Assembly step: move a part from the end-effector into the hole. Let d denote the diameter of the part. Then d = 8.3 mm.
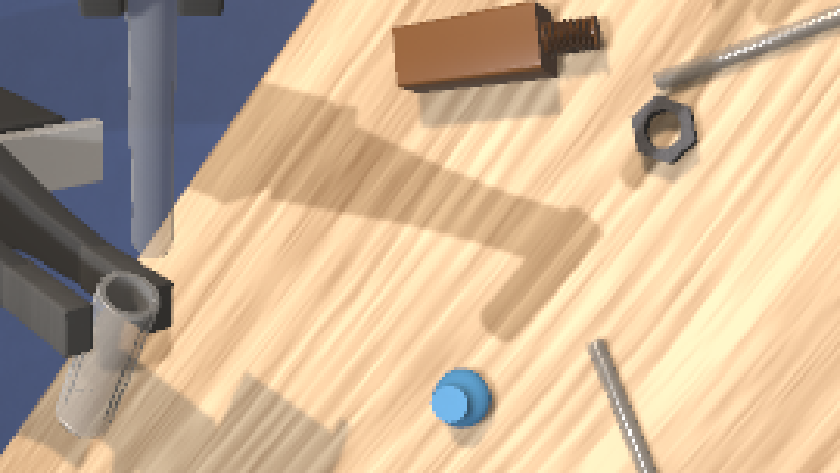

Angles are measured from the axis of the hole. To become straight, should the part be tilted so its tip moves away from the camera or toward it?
It should be tilted so its tip moves toward the camera.
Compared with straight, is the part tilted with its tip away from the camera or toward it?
It's tilted with its tip away from the camera.
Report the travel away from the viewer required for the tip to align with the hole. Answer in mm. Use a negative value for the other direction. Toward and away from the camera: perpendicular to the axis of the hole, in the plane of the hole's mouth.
3
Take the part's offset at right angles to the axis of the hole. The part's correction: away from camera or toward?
Away from the camera.
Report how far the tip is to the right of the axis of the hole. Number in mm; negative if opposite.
1
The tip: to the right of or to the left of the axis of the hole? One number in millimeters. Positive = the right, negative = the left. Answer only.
1
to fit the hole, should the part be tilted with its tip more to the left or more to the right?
left
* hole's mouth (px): [129, 294]
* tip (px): [153, 245]
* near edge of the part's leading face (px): [148, 258]
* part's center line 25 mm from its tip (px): [152, 155]
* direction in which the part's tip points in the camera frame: [-0.03, 0.74, 0.67]
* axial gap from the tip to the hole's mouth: 18 mm
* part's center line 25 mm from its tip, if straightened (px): [188, 153]
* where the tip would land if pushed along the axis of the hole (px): [130, 304]
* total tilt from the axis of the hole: 16°
